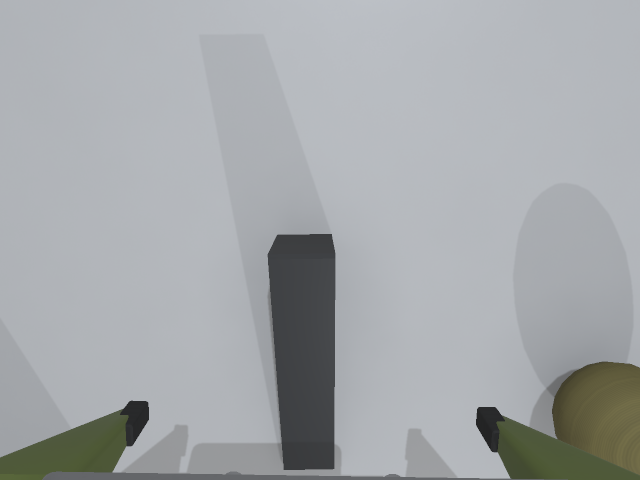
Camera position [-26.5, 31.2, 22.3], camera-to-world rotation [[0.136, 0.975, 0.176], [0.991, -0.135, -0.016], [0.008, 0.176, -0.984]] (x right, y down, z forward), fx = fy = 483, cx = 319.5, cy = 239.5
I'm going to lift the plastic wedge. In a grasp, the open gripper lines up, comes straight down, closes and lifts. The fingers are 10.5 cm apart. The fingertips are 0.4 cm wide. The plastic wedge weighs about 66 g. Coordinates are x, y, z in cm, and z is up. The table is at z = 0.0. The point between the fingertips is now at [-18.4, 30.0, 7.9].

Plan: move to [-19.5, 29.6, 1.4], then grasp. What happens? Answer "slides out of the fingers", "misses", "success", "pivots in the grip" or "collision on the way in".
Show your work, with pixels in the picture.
Open fingertips: [185, 312] and [418, 317]
Their height above the table: 1.4 cm
Way in: clear.
The fingers overlap it by 2.0 cm from their tips.
Width at the pads: 2.5 cm
Once gripped, the pads press on it head-on.
Weight: about 66 g
Center of mass: [305, 332], 0.8 cm horizontally from the middle of where it's gripped
The pads can hold that.
Answer: success
